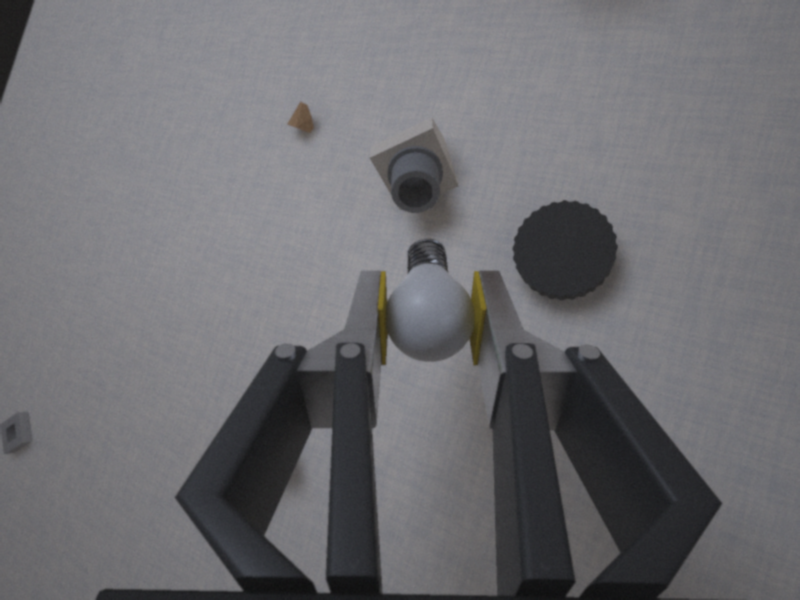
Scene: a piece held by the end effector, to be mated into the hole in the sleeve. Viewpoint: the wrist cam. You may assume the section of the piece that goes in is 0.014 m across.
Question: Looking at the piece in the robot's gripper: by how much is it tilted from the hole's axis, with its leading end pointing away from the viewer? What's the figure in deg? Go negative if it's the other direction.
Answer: +0.2
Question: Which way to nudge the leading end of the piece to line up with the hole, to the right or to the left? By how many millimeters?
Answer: 4 mm left
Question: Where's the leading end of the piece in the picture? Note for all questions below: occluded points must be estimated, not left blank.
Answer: [426, 253]
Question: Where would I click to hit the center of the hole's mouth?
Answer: [415, 192]
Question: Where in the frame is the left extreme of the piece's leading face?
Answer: [407, 253]
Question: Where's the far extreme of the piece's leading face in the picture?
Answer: [427, 267]
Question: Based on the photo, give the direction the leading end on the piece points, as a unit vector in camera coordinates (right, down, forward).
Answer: [0.02, -0.71, 0.70]
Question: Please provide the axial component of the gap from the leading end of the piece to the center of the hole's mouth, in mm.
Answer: 40
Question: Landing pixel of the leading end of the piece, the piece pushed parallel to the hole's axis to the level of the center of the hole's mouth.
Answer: [424, 191]
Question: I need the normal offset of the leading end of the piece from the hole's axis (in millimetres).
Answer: 4
